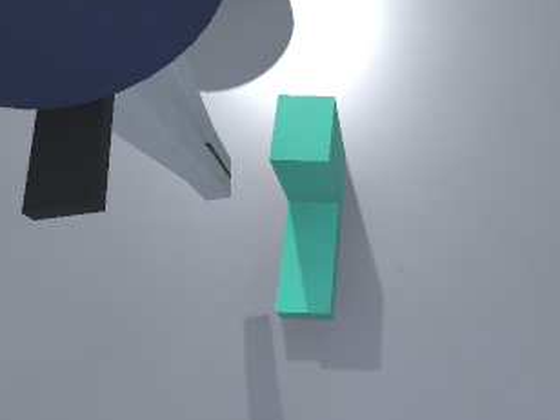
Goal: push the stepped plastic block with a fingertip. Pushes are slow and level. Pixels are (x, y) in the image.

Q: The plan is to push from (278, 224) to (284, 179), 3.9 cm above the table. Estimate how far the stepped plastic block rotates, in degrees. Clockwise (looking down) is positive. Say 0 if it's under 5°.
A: 17
